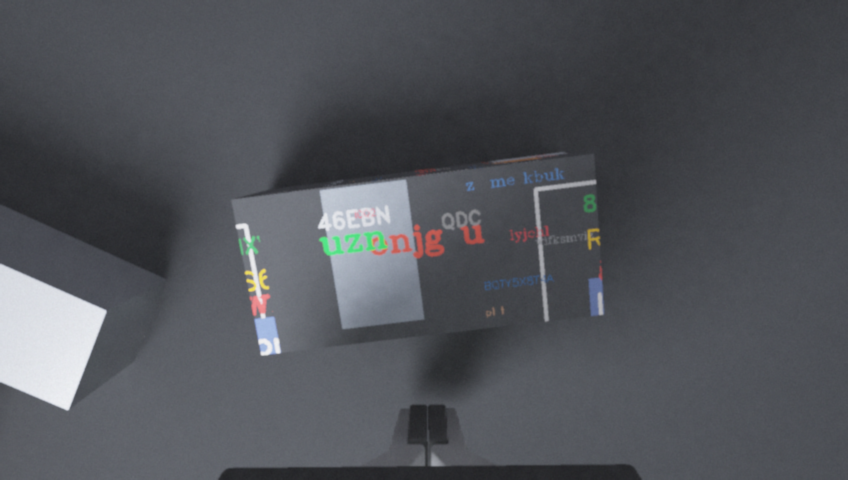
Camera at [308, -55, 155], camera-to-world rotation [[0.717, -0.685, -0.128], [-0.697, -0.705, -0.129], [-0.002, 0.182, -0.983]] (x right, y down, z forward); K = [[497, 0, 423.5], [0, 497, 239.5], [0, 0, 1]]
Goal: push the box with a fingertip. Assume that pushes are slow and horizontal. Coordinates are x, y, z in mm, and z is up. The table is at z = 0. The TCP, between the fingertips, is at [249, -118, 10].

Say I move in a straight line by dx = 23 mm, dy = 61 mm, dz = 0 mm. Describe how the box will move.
It slides, and turns clockwise by about 35° (seen from above).
